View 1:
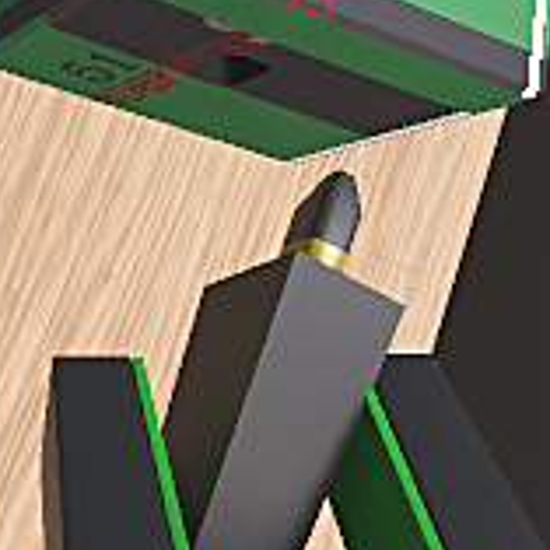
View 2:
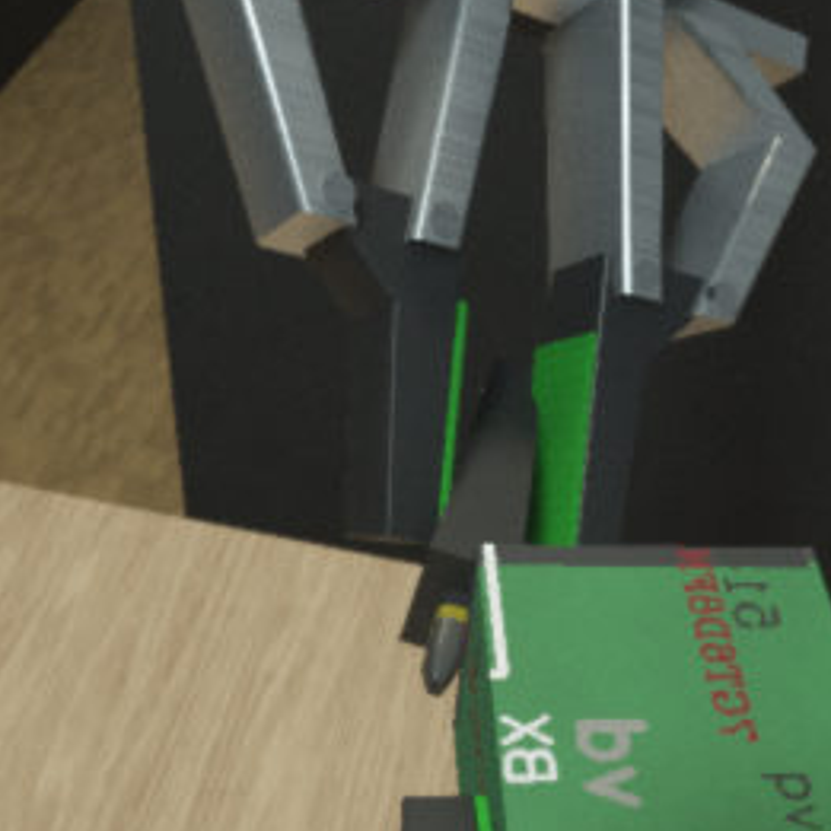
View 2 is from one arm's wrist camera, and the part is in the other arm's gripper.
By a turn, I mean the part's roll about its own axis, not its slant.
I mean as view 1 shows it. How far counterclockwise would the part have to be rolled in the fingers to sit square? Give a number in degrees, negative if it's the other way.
12
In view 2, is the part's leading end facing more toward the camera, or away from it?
Toward
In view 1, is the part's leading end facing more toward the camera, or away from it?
Away
